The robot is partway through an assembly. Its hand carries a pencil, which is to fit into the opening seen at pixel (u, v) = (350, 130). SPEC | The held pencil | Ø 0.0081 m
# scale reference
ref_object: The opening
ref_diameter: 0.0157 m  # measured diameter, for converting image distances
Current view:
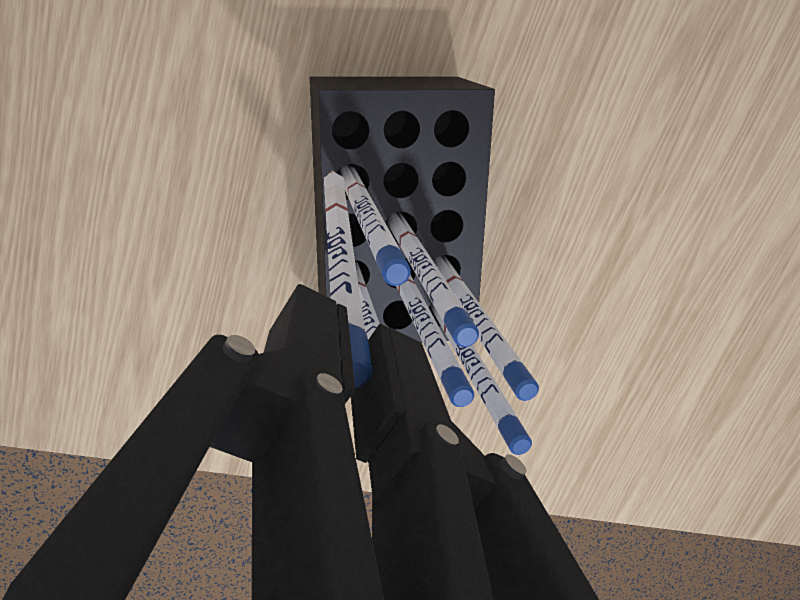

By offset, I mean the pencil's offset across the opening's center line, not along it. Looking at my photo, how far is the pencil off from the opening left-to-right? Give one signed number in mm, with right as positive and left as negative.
-10.2 mm

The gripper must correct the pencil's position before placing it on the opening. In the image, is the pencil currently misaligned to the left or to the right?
To the left

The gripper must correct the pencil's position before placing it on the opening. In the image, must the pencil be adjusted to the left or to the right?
To the right

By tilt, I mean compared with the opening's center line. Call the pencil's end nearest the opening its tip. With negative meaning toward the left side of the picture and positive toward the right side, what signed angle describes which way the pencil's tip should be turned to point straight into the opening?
-4°

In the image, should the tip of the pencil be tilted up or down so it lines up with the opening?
down

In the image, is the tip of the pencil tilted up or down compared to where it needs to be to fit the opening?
up

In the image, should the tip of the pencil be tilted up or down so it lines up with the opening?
down

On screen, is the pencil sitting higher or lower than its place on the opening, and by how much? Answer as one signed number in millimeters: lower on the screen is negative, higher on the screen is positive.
-11.7 mm

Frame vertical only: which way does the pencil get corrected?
Toward the top

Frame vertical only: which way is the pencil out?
Toward the bottom
